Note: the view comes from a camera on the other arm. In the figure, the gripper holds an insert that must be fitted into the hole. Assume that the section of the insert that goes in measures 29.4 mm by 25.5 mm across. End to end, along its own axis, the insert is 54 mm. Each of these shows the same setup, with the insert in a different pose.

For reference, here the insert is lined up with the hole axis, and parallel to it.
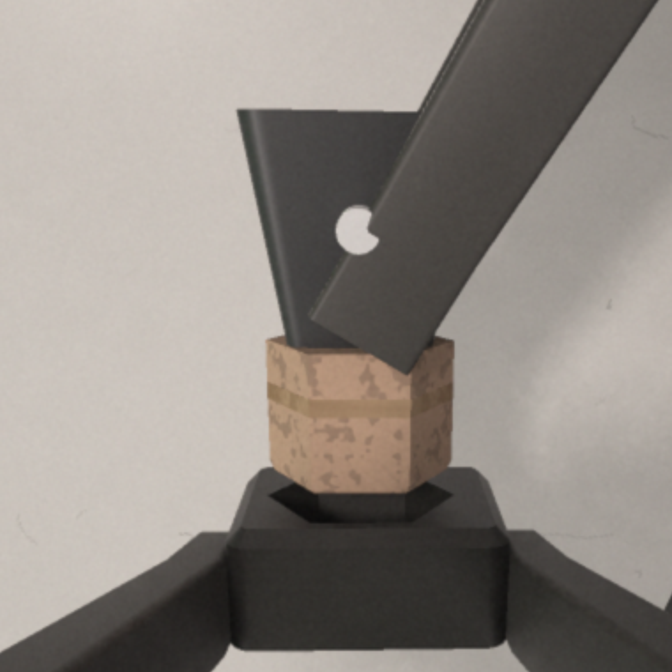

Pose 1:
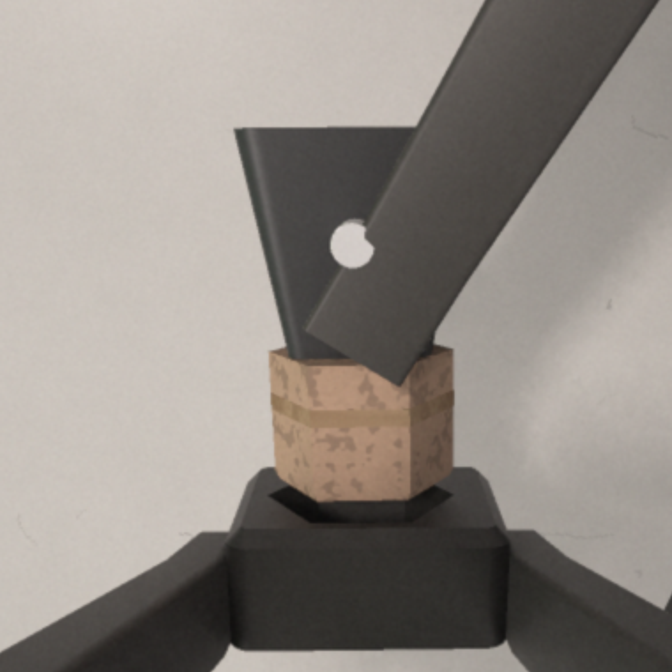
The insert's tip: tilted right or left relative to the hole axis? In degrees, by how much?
Right, 1°
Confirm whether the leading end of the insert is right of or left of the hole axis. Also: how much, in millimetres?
Right, 0.6 mm
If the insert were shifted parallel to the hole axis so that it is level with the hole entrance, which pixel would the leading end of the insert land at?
(365, 490)

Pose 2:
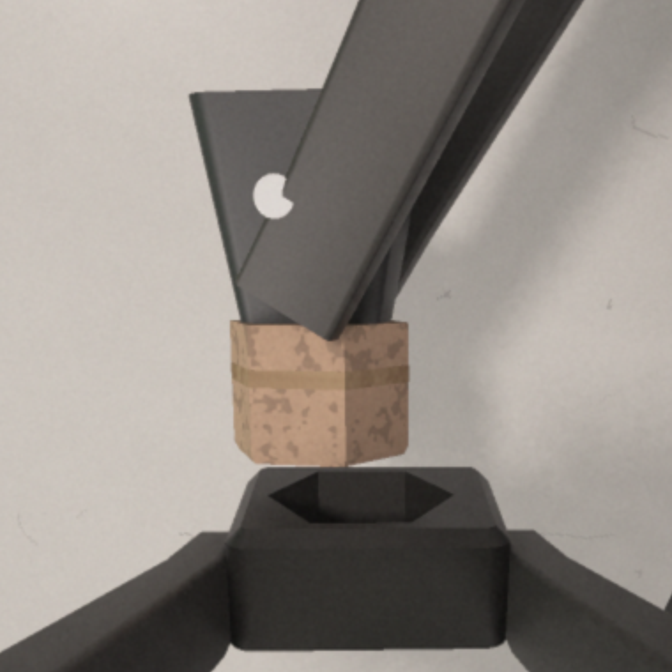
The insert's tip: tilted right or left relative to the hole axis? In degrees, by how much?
0°
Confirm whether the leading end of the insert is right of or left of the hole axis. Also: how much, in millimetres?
Left, 6.6 mm
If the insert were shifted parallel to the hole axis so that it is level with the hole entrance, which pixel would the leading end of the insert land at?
(321, 490)
